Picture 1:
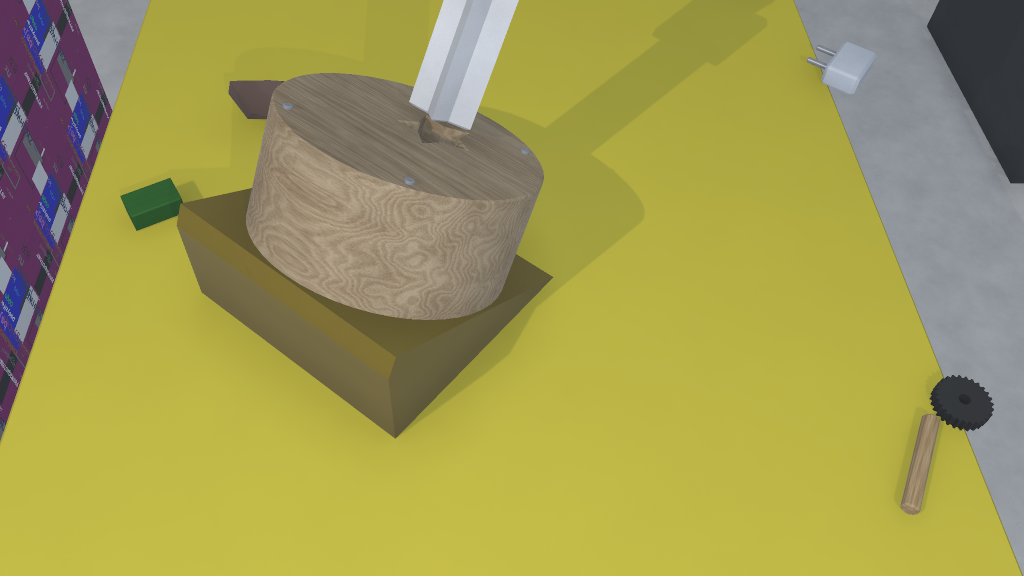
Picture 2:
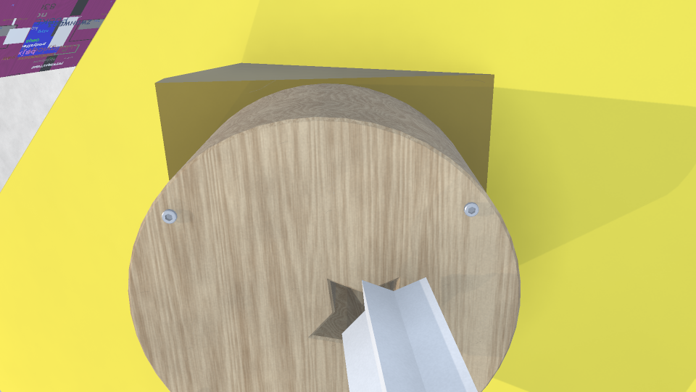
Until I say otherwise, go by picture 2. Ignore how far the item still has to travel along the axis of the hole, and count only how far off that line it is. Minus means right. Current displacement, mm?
-10.9 mm
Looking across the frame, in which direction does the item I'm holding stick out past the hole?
To the right.
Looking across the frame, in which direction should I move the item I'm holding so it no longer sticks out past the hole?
To the left.
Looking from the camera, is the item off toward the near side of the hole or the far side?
Near side
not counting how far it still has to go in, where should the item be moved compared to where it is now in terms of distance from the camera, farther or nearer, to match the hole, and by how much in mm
farther, 5.3 mm
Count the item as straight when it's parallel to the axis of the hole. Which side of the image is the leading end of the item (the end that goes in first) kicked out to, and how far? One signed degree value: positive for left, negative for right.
5°
